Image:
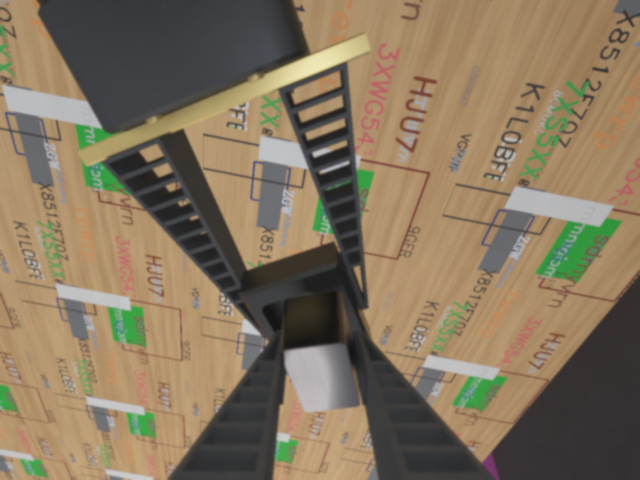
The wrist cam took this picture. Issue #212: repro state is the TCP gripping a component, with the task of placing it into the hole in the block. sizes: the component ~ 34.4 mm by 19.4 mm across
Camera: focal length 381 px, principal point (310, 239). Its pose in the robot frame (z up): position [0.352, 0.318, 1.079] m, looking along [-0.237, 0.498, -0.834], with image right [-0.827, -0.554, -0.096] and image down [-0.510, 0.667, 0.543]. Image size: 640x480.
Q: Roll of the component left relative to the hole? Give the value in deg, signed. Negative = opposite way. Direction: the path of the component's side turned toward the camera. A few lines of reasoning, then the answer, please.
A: Across its leading end, its midline runs from (295, 331) to (348, 324)
Matched to the hole, that would run from (296, 334) to (347, 321)
So it's rolled about 9° right
=> -9

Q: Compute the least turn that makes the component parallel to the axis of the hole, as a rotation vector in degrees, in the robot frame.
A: [6, 2, 1]

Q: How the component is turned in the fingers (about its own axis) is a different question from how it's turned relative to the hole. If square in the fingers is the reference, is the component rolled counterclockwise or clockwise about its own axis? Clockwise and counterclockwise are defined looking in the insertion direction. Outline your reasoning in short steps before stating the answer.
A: Across its leading end, its midline runs from (295, 331) to (348, 324)
Square in the fingers, that would run from (294, 327) to (348, 328)
So it's rolled about 13° counterclockwise
=> counterclockwise

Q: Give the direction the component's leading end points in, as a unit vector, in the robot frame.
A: [0.12, 0.00, -0.99]

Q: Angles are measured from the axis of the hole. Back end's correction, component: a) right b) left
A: a

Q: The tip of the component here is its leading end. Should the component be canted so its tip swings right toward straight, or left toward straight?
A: Left

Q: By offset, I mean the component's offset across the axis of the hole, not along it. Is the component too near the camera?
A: Yes

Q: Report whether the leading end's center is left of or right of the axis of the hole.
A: right

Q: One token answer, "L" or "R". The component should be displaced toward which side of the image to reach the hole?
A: L

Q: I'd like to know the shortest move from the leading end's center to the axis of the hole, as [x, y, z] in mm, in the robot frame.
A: [-3.0, 15.9, 1.4]

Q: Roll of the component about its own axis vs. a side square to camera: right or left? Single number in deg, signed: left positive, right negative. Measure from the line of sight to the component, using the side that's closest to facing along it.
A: 10

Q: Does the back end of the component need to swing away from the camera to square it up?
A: No

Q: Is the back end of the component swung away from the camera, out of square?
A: Yes

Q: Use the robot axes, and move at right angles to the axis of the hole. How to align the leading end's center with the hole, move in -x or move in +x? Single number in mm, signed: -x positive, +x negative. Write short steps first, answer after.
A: Move right ≈ -6.9 mm, along [-0.81, -0.58, -0.12]
Move away from the camera ≈ 14.7 mm, along [-0.58, 0.81, 0.04]
x: -6.9 × -0.81 + 14.7 × -0.58 = -2.9 mm
=> 2.9

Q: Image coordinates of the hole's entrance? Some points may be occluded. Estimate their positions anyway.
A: (303, 332)

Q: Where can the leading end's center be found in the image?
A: (321, 328)

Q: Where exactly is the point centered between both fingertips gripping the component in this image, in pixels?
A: (320, 342)

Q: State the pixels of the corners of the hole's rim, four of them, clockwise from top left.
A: (259, 307), (312, 290), (343, 354), (295, 368)

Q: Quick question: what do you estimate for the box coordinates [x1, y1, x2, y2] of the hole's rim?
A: [259, 290, 343, 368]

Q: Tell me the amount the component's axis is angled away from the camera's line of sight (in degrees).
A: 50 degrees

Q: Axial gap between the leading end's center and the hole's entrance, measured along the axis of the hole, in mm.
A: 13.4 mm

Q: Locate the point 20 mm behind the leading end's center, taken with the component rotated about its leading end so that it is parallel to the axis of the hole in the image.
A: (324, 373)

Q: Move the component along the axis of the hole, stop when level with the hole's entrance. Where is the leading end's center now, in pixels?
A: (319, 303)

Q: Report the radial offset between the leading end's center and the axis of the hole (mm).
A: 16.2 mm
